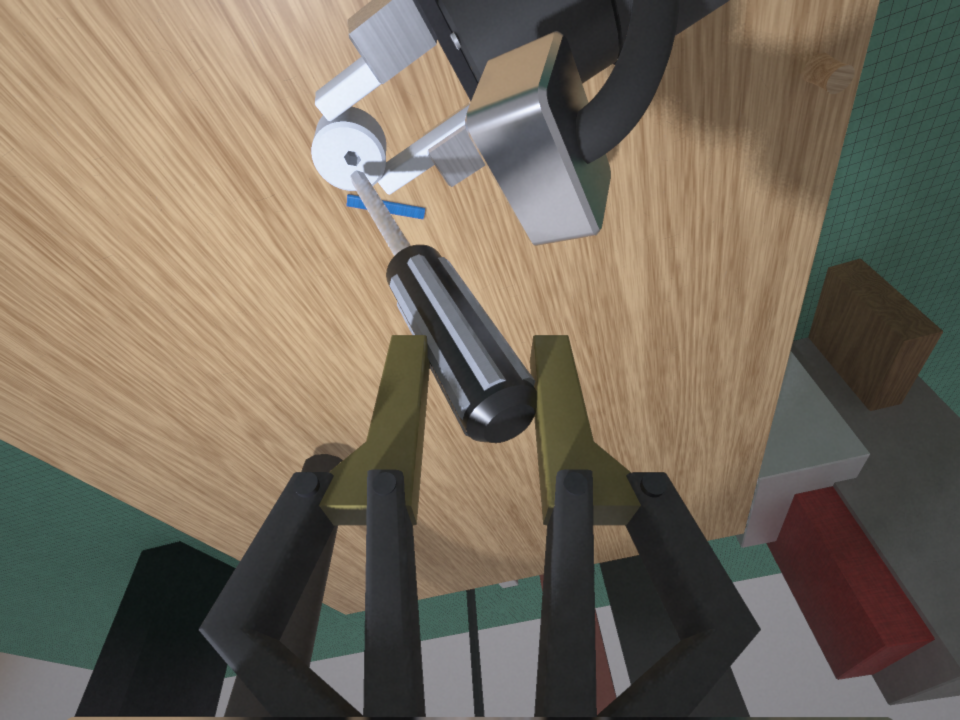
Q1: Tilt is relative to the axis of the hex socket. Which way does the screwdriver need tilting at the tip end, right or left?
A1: Right
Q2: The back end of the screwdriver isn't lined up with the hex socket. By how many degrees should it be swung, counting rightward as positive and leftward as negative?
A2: -16°
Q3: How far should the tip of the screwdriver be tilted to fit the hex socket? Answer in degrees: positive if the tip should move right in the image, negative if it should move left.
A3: +16°
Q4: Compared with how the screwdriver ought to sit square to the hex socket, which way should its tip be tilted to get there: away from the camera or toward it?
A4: Toward it
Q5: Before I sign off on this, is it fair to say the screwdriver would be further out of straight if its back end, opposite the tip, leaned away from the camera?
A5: No
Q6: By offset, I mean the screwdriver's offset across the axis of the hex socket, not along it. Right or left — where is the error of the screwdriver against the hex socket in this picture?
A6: Right
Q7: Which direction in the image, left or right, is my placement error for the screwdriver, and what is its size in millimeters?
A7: Right, 2.9 mm
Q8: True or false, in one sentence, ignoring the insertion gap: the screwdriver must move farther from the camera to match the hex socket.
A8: False, it must not move farther from the camera.
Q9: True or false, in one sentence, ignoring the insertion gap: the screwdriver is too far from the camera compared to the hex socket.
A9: True, it is too far from the camera.
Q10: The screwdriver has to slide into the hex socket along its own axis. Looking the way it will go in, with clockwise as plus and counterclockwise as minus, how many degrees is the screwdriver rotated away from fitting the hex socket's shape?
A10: +16°
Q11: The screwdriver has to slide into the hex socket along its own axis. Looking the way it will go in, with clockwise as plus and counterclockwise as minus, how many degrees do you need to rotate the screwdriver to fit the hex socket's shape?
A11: -16°
